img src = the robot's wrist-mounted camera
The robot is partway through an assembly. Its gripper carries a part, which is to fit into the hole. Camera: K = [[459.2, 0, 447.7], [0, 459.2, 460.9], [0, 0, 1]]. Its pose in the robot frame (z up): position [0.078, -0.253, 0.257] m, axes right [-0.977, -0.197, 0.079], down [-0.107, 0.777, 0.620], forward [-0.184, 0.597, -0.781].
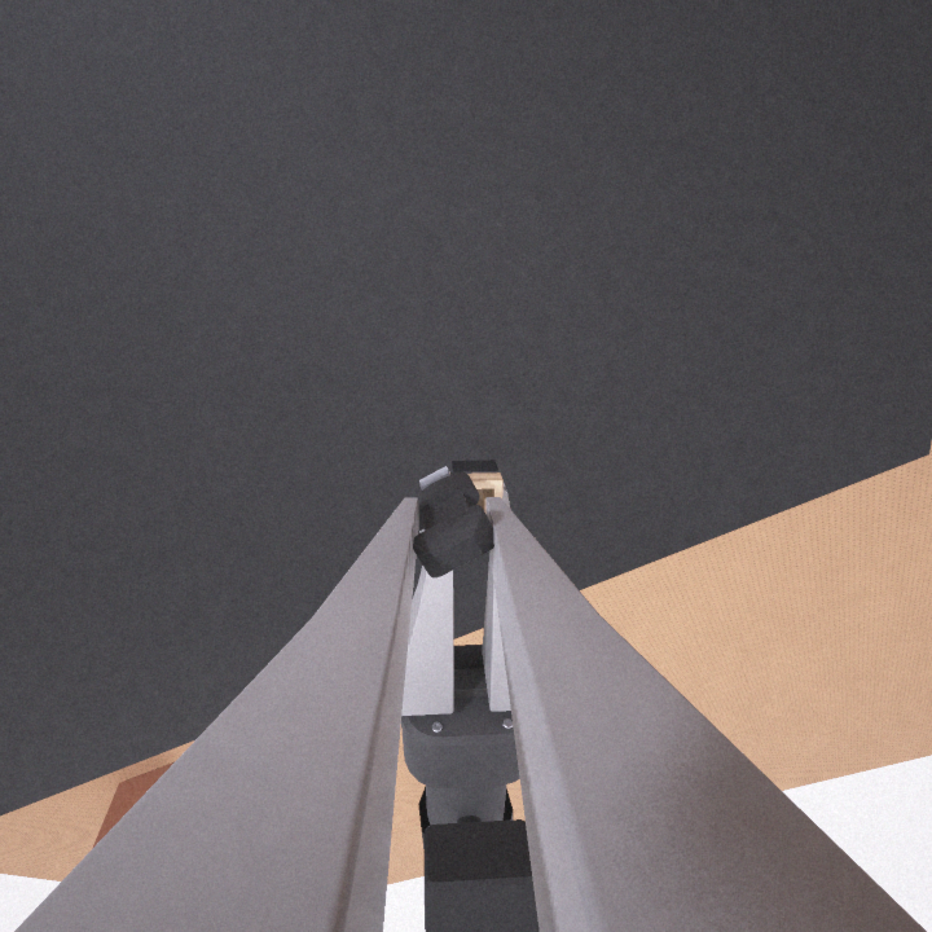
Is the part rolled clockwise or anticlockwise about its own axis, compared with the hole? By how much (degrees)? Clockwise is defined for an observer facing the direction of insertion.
anticlockwise, 27°
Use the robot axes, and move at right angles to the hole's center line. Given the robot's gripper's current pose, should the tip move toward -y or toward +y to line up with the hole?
+y
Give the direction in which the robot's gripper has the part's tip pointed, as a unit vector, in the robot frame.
[-0.04, 0.38, -0.93]
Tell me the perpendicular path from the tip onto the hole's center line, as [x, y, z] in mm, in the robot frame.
[-15.2, 4.8, 3.0]
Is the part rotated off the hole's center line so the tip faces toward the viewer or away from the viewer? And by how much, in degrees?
away, 3°
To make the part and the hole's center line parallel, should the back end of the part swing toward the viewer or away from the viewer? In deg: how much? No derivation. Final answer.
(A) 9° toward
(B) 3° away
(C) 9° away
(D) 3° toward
B
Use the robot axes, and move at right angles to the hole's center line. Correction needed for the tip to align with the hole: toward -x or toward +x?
-x
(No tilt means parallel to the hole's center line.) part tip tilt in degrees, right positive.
-4
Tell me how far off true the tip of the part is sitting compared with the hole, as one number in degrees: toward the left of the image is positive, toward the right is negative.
4°
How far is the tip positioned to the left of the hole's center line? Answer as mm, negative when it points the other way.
12.6
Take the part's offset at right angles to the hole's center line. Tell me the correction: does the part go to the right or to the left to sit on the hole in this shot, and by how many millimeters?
To the right, 12.6 millimeters
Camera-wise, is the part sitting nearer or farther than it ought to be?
nearer
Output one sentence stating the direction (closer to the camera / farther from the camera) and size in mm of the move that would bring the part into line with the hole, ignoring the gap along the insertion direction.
Move it 10.2 mm farther from the camera.
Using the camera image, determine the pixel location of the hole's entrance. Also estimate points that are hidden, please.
(478, 503)
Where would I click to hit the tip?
(439, 484)
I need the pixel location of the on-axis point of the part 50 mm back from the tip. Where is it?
(457, 549)
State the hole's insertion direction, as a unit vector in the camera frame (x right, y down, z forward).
[-0.05, -0.34, 0.94]
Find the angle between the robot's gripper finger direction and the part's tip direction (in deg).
8°
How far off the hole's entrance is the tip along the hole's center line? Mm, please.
0.6 mm
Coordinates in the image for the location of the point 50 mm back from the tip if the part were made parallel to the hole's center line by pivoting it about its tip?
(445, 560)
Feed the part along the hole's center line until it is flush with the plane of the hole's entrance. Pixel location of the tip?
(439, 483)
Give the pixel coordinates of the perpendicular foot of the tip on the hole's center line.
(479, 503)
